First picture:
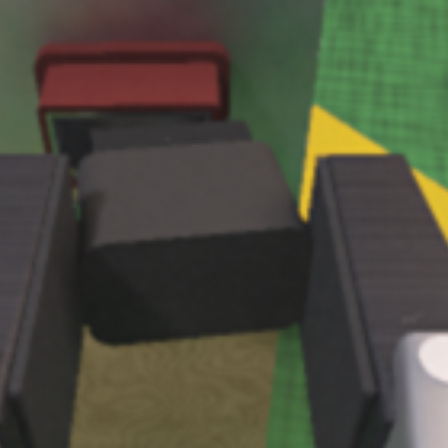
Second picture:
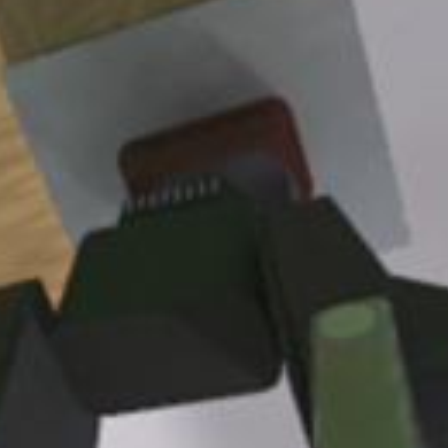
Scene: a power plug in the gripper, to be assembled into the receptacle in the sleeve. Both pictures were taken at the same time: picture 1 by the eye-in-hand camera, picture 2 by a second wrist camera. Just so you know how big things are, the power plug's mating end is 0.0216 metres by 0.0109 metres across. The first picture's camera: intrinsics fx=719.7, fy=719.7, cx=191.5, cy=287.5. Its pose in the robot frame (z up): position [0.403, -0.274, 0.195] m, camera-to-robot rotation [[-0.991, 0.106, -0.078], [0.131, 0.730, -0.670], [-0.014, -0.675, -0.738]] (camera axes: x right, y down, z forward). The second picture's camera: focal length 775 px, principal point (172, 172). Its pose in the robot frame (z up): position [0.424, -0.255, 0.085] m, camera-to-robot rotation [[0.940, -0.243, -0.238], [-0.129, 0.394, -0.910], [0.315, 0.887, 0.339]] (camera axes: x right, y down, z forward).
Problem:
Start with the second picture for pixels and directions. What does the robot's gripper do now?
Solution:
Swing the power plug's tail end 6 degrees right and 9 degrees towards the camera, pivoting on its leading end. Move the power plug 5.6 mm right and 1.3 mm towards the camera. Then slide it straight in.
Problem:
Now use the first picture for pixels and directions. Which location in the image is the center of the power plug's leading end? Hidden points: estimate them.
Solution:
(169, 158)
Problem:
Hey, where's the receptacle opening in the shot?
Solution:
(131, 148)
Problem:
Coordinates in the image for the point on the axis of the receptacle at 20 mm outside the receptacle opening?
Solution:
(122, 243)
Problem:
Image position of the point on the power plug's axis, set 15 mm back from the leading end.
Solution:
(182, 216)
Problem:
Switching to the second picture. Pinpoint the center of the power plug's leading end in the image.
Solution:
(184, 217)
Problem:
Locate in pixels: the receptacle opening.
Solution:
(219, 201)
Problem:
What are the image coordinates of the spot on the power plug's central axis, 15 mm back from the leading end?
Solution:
(175, 280)
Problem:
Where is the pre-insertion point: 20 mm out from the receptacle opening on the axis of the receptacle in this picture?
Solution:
(227, 263)
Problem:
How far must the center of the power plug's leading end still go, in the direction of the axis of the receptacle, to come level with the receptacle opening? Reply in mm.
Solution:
2.2 mm
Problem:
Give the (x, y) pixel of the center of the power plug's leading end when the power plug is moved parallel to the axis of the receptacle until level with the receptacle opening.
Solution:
(183, 211)
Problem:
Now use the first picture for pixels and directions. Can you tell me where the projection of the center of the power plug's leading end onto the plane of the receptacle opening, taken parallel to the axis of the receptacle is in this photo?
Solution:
(170, 148)
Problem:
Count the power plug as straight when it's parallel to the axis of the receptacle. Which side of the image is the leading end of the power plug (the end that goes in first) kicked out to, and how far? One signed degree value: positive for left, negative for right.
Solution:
7°
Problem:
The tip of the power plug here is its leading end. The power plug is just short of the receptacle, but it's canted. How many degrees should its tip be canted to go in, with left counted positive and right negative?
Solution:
-7°
